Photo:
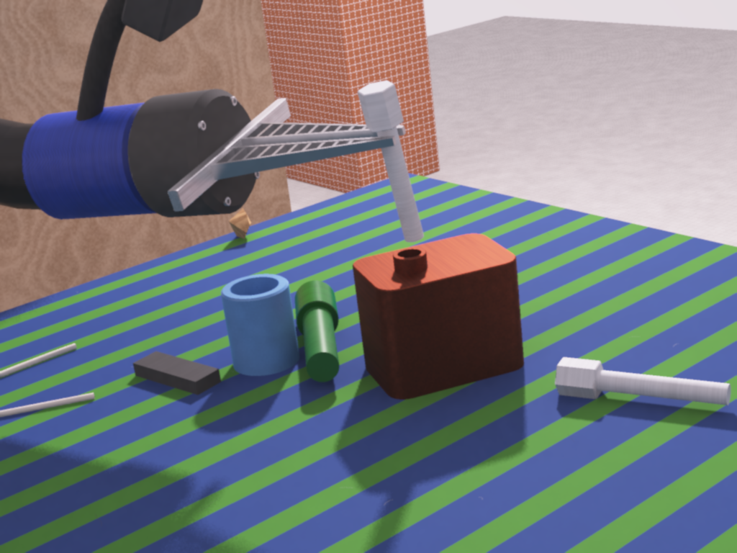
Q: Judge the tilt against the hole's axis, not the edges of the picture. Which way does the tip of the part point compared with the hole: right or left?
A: Right
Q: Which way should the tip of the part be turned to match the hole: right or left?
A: Left
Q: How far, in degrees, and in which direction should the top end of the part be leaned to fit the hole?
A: 8° to the right
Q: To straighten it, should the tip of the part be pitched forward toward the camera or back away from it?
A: The tip should be pitched forward toward the camera.
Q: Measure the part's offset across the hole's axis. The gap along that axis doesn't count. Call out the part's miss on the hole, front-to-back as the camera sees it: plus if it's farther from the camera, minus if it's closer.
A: +3 mm
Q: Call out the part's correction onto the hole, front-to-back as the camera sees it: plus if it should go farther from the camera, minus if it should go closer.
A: -3 mm
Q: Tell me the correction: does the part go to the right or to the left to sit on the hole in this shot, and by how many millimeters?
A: To the left, 3 millimeters
